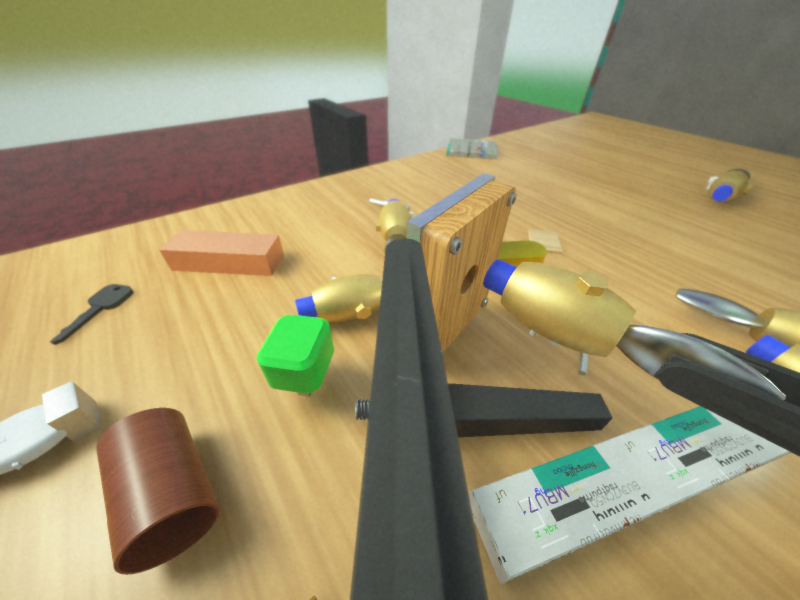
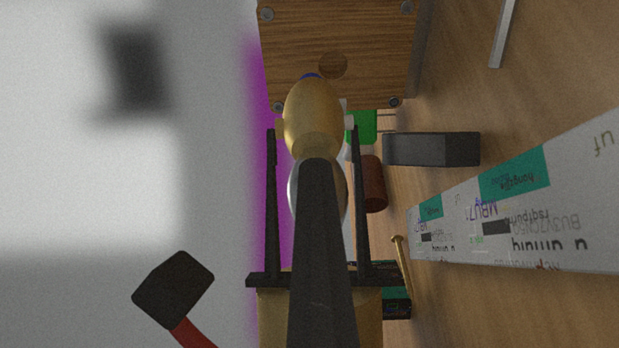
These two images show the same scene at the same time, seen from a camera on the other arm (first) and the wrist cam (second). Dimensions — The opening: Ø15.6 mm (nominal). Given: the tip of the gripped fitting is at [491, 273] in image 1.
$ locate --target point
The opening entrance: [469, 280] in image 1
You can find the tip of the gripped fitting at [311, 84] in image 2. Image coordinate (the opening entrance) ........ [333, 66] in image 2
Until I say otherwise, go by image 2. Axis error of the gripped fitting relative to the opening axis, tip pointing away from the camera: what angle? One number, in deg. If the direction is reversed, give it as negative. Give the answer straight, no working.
-2
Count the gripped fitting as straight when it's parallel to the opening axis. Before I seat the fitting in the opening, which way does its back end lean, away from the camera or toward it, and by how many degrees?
Away from the camera, by 2 degrees.
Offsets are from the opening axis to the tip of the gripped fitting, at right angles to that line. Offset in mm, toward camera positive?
-3.1 mm
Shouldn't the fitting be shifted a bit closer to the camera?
Yes
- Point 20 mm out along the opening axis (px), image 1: [507, 297]
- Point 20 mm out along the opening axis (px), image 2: [335, 84]
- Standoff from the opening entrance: 10.8 mm
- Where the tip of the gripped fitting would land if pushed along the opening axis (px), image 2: [310, 74]
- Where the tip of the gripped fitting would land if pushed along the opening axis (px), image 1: [469, 263]
